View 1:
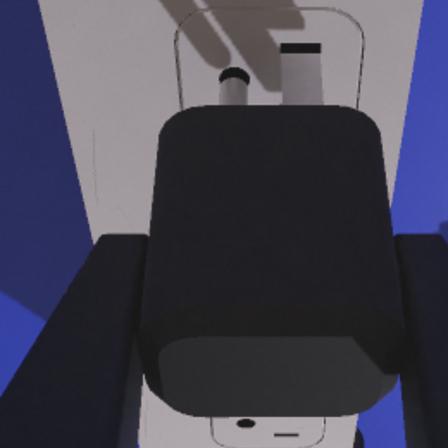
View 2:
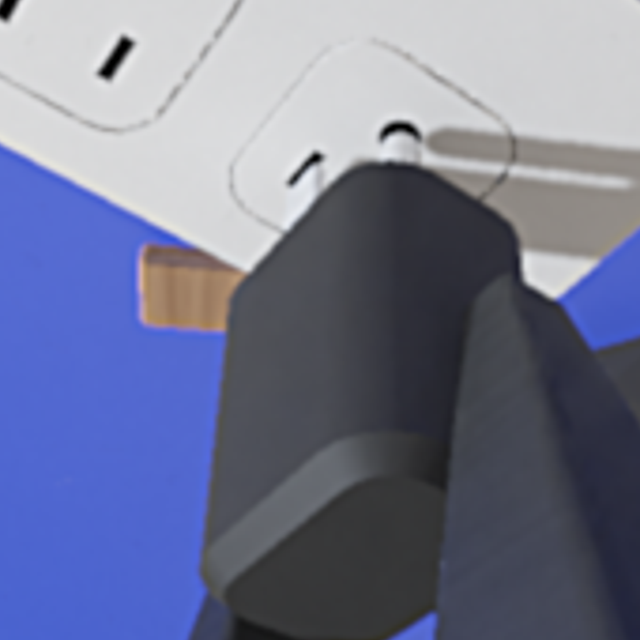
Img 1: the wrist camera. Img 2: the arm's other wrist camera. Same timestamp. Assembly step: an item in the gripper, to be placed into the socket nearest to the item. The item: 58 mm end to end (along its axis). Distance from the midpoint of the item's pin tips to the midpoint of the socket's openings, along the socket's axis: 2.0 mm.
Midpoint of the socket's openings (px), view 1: [269, 79]
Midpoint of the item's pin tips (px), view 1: [268, 86]
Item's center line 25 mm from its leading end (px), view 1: [270, 194]
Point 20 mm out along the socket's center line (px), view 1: [269, 162]
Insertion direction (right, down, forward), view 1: [0.00, -0.78, 0.63]
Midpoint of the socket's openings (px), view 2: [370, 168]
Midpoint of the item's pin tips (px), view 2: [371, 178]
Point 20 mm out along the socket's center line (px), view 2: [370, 279]
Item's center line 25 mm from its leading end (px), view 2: [370, 323]
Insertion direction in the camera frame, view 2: [0.00, -0.78, 0.62]
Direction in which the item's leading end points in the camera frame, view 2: [0.00, -0.78, 0.62]
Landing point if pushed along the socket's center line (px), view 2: [371, 168]
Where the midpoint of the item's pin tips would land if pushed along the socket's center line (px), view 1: [268, 79]
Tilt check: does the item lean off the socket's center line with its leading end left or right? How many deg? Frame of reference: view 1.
0°
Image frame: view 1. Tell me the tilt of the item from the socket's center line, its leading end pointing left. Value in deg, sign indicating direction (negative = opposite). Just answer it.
0
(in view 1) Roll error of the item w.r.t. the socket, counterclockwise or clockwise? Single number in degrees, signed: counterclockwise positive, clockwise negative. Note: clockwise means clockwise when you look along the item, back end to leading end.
0
